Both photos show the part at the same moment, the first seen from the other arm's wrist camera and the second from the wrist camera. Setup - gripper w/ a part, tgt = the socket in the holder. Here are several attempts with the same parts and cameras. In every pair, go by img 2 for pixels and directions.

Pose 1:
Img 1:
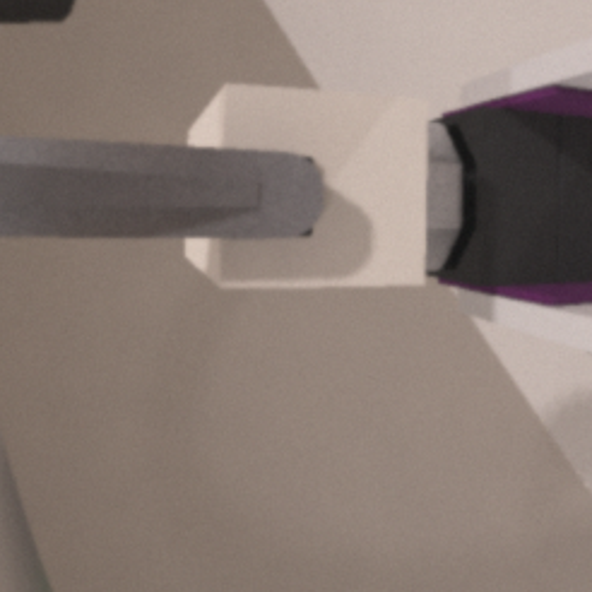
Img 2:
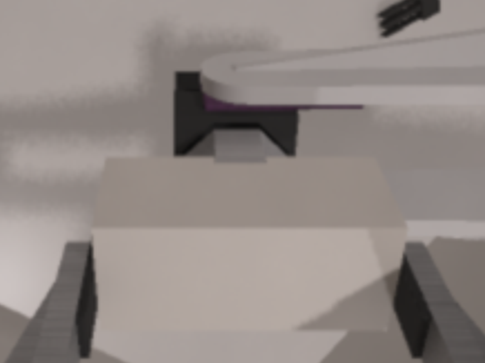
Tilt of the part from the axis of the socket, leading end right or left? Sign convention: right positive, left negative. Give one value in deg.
0
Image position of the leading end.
(234, 175)
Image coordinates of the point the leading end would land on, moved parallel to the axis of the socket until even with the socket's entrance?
(233, 170)

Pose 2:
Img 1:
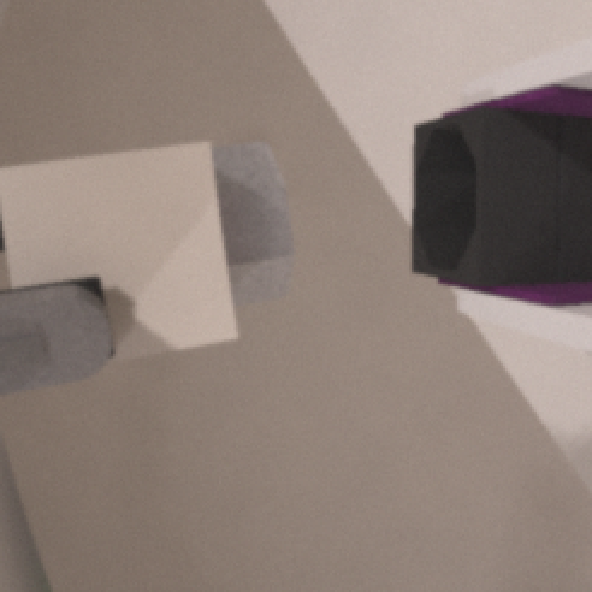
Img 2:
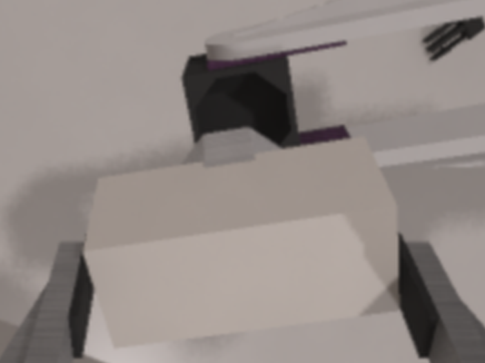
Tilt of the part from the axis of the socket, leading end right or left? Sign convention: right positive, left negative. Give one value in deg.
-4
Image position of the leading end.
(233, 175)
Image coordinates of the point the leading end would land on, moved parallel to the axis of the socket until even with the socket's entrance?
(235, 135)

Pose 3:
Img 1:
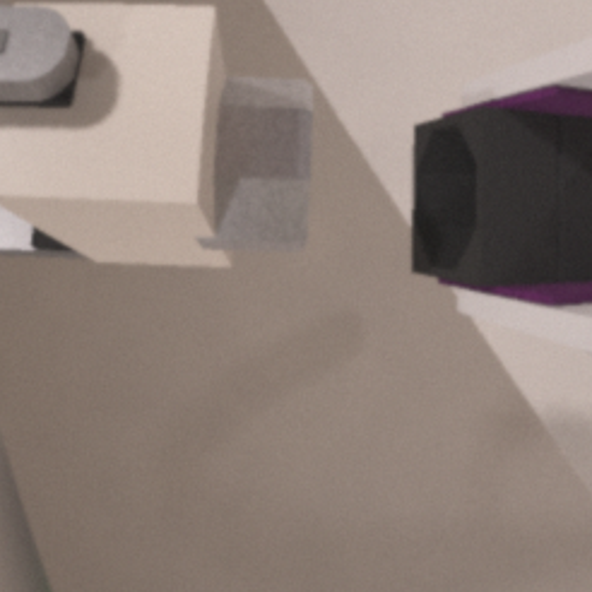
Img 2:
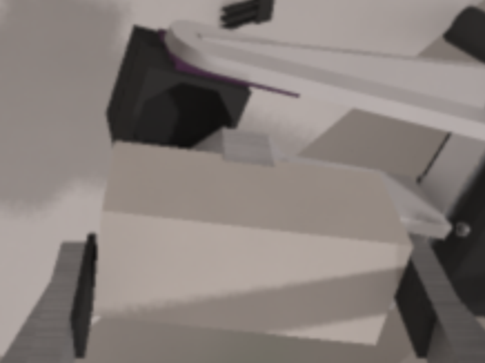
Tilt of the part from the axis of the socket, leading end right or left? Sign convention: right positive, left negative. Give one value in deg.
9
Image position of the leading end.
(235, 175)
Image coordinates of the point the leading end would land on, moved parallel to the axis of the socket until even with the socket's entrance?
(210, 120)

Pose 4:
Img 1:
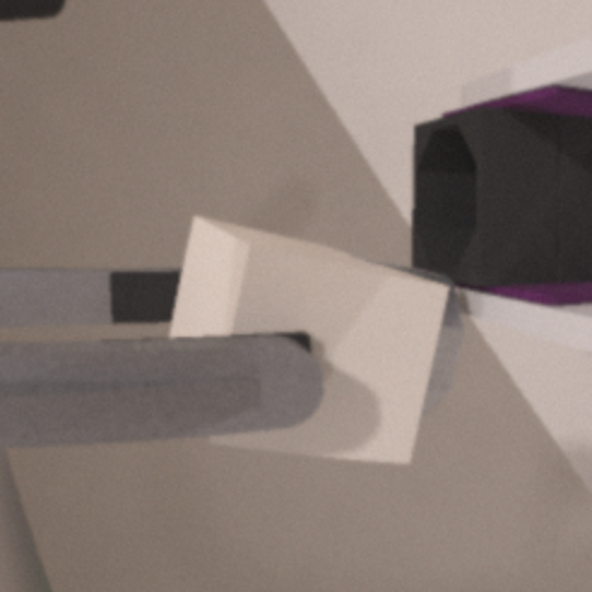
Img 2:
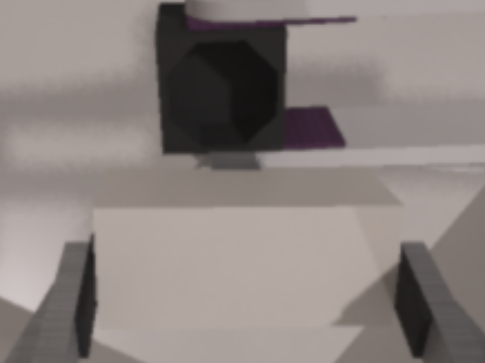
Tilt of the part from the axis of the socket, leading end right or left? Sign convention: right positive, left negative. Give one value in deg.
-3
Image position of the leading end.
(229, 201)
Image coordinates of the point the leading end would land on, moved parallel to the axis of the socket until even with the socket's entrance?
(228, 194)

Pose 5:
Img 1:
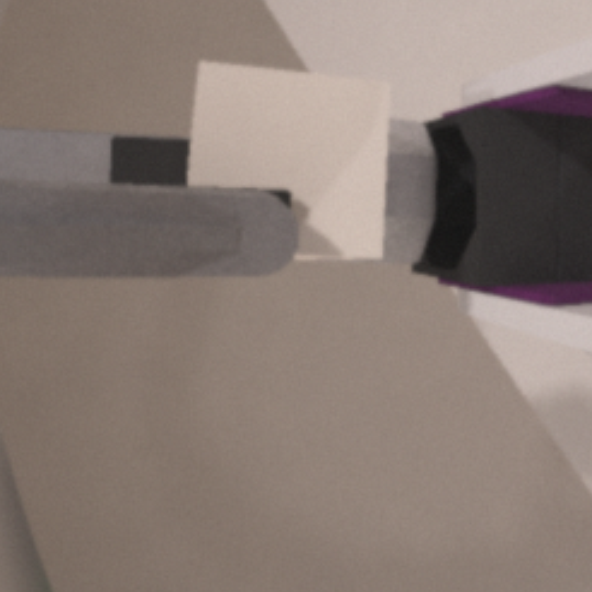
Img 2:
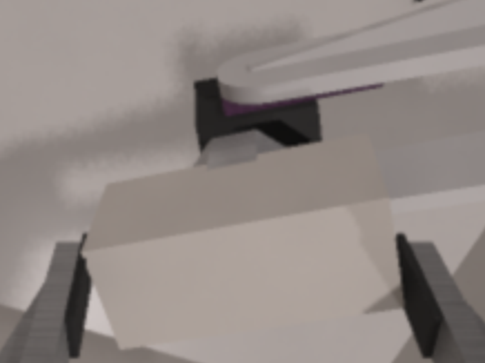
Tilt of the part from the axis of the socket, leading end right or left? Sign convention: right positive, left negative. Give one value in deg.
4
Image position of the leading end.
(245, 179)
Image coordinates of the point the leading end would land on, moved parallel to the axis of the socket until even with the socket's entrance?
(244, 171)
